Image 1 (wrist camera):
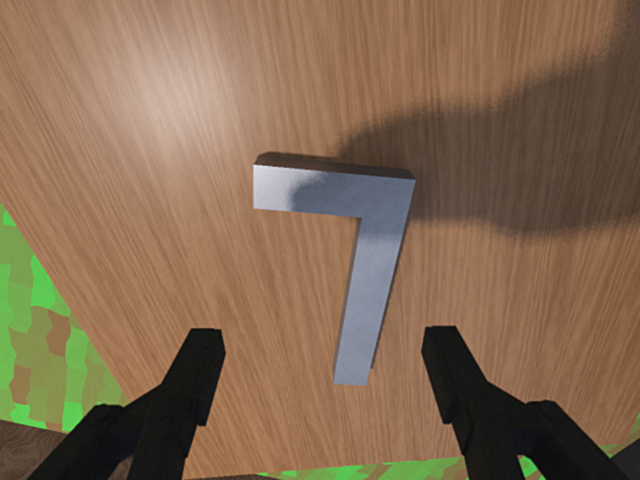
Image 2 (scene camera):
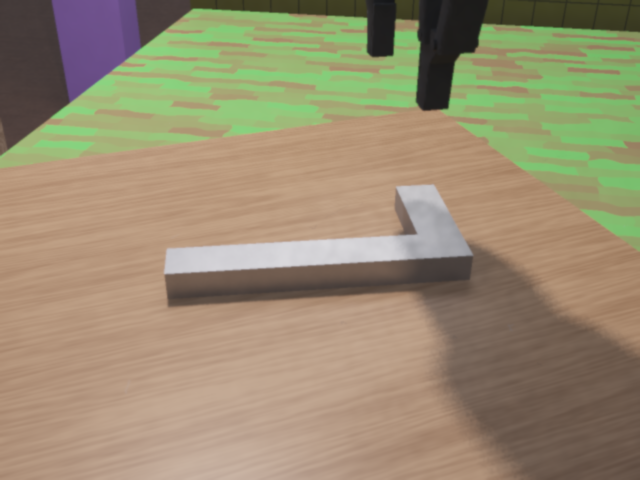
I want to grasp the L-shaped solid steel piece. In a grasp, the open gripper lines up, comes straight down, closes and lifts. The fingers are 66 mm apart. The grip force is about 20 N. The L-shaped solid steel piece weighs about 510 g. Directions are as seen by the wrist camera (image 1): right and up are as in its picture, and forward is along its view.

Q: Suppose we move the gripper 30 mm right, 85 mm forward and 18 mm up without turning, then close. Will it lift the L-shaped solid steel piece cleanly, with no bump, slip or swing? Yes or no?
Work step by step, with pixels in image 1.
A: Open fingertips: [317, 268] and [434, 267]
Their height above the table: 9 mm
Way in: clear.
The fingers overlap it by 6 mm from their tips.
Width at the pads: 22 mm
Once gripped, the pads press on it about 5° from head-on.
Weight: about 510 g
Center of mass: [352, 266], 10 mm horizontally from the middle of where it's gripped
The pads can hold that.
Answer: Yes

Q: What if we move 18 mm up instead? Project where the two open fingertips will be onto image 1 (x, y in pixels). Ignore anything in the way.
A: [224, 285] and [422, 283]

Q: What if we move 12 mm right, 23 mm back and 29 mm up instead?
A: [246, 256] and [489, 254]

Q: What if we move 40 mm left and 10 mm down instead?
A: [105, 369] and [302, 367]
